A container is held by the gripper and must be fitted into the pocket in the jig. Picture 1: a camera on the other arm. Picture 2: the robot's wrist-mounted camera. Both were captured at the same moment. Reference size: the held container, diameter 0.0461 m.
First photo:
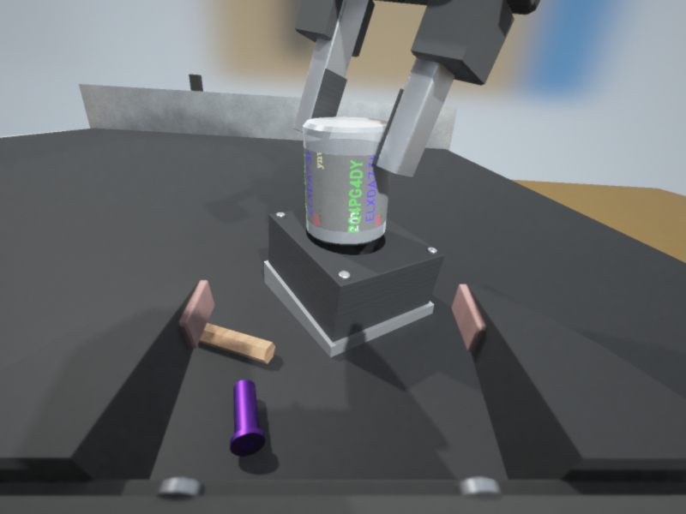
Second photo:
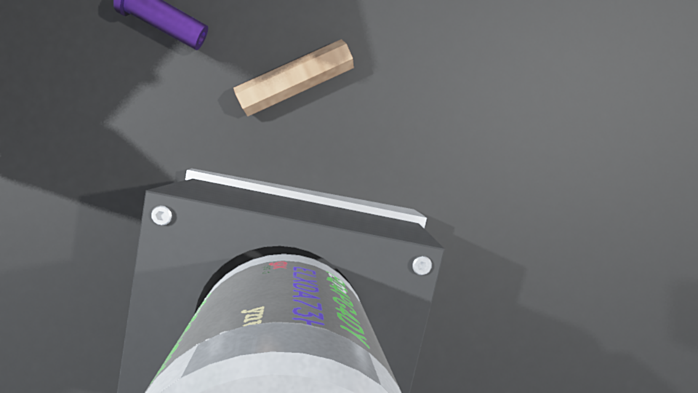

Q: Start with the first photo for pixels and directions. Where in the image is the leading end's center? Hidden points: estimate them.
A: [345, 229]
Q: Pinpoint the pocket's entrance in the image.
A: [346, 234]
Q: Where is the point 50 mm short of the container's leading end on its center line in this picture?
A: [348, 140]
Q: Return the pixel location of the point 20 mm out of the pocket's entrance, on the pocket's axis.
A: [350, 202]
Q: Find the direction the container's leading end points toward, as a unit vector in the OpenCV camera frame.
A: [-0.02, 0.87, 0.49]
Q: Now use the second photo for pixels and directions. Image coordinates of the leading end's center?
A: [283, 335]
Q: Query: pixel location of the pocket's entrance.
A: [279, 328]
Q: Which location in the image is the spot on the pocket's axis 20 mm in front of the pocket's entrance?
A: [267, 367]
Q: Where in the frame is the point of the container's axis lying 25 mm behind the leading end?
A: [279, 385]
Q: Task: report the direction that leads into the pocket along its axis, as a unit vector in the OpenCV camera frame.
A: [-0.03, -0.14, 0.99]
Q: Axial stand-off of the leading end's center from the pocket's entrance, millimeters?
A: 2.4 mm
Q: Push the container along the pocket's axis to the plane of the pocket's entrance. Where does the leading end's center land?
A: [284, 331]
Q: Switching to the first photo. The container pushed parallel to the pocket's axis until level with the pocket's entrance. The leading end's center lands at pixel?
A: [345, 233]
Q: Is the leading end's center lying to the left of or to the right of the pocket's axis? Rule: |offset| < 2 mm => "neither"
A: neither
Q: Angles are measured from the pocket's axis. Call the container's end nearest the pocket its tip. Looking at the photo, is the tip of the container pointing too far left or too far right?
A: It's pointing too far right.
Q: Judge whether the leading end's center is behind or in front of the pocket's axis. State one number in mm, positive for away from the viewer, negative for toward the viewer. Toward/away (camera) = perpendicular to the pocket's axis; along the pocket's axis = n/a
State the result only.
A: 1.5
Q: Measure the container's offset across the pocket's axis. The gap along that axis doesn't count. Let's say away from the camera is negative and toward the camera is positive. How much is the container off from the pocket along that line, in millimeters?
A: -1.5 mm
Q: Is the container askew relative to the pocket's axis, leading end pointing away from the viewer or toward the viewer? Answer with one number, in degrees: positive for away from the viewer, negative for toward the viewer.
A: -2
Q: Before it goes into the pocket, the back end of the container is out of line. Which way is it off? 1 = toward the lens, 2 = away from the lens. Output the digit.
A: 2
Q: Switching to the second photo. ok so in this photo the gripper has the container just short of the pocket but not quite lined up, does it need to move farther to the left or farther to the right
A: farther to the left
